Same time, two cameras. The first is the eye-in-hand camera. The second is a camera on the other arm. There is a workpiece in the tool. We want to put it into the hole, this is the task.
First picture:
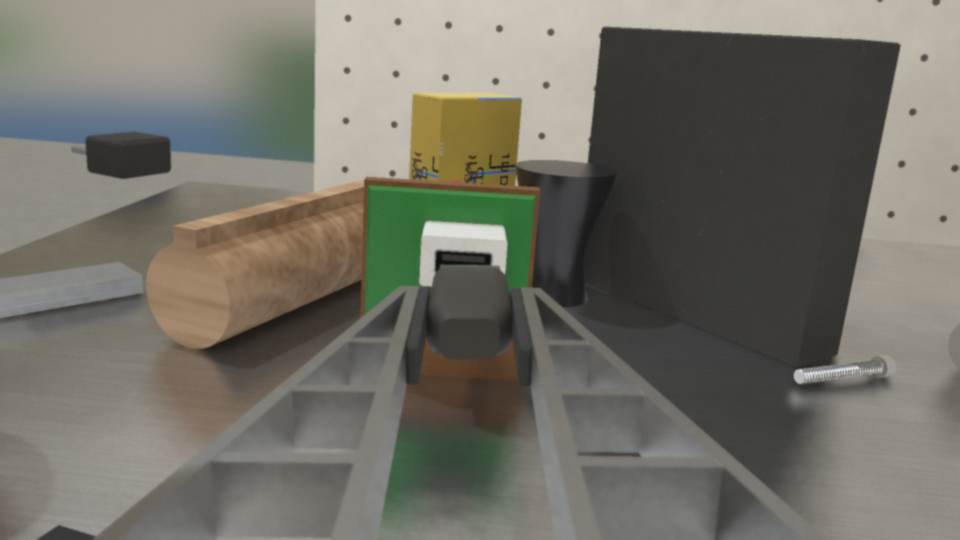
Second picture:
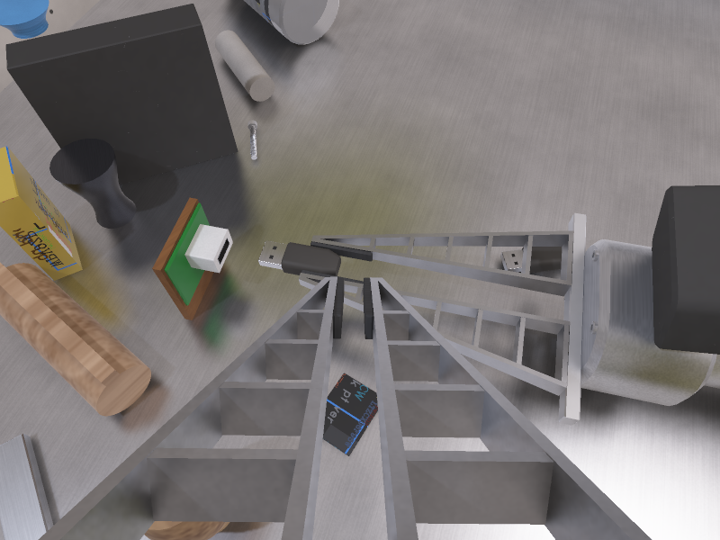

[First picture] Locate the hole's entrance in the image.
(463, 263)
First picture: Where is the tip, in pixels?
(470, 275)
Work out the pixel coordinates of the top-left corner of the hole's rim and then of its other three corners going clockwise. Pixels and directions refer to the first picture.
(435, 250), (491, 253), (490, 275), (434, 272)
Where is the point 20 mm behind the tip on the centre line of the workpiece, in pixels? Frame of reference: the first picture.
(469, 304)
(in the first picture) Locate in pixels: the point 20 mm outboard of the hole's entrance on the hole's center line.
(462, 289)
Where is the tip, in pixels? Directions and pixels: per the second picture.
(262, 252)
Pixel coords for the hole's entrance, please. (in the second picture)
(223, 251)
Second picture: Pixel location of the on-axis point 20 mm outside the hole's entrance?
(261, 258)
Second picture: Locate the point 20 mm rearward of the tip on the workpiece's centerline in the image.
(302, 260)
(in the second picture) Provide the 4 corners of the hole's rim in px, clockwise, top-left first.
(226, 237), (229, 243), (220, 264), (217, 258)
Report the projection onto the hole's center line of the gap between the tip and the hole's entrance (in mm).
20.6
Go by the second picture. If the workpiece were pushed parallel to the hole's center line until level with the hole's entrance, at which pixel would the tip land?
(223, 245)
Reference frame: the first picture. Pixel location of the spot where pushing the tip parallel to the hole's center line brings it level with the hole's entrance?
(470, 249)
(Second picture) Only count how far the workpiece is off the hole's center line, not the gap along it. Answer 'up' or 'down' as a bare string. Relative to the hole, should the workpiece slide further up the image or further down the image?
down
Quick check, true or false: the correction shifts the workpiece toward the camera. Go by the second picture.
False
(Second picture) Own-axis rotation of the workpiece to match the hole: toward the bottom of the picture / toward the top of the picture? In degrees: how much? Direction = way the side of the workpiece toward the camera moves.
3 degrees up
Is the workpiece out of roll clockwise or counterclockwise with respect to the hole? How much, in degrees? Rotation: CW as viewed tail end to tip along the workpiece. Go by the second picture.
3 degrees counterclockwise
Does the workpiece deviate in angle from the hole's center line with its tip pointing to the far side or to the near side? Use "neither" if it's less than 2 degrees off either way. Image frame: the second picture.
neither
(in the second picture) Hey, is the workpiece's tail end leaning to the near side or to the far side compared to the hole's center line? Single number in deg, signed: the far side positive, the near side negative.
-1
